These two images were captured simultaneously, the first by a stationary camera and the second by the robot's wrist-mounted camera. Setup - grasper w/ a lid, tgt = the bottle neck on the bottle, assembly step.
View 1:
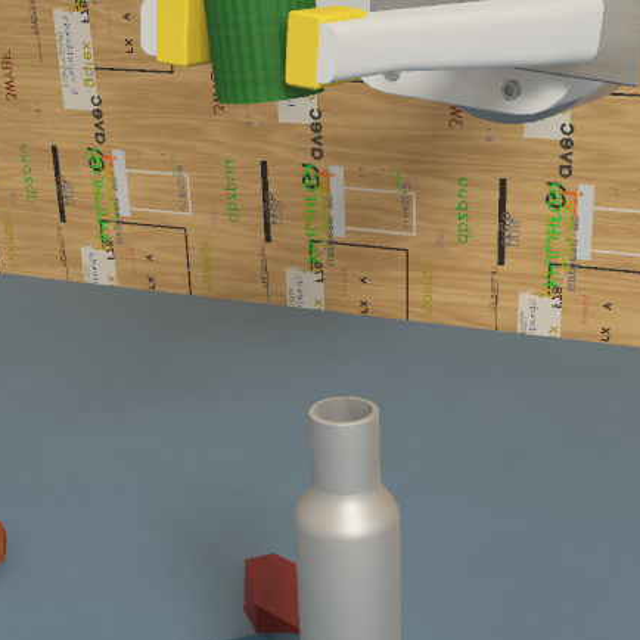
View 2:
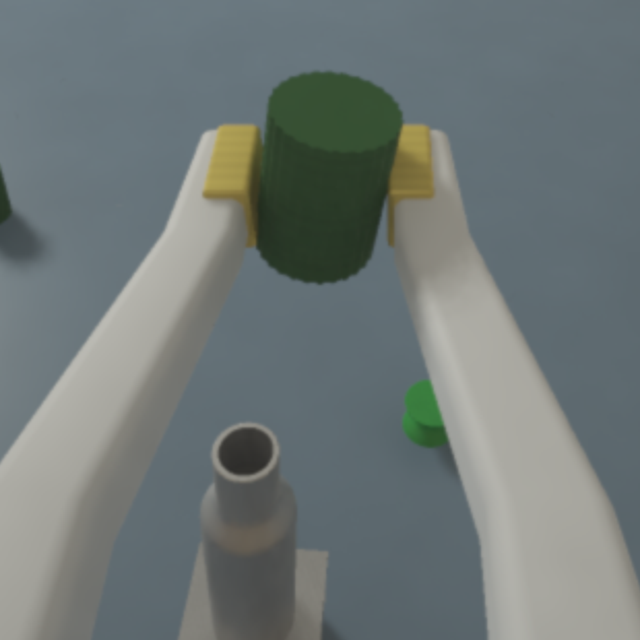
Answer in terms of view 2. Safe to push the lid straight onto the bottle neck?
No. Tilt the lid's rear end 5° left and 2° away from the camera, pivoting on its bottom. Shift the lid 14.0 mm left. Then push it straight on.
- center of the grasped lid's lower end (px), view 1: (270, 95)
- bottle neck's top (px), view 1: (343, 409)
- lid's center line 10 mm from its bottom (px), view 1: (264, 43)
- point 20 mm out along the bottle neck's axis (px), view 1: (341, 322)
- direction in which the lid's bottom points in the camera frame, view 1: [0.09, 0.93, 0.36]
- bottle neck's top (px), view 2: (246, 450)
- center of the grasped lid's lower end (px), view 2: (314, 239)
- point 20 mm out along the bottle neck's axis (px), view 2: (243, 397)
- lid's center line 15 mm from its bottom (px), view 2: (325, 176)
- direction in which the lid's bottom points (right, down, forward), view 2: [-0.17, 0.76, 0.62]
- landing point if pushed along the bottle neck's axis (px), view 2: (307, 449)
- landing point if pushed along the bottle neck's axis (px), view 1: (286, 400)
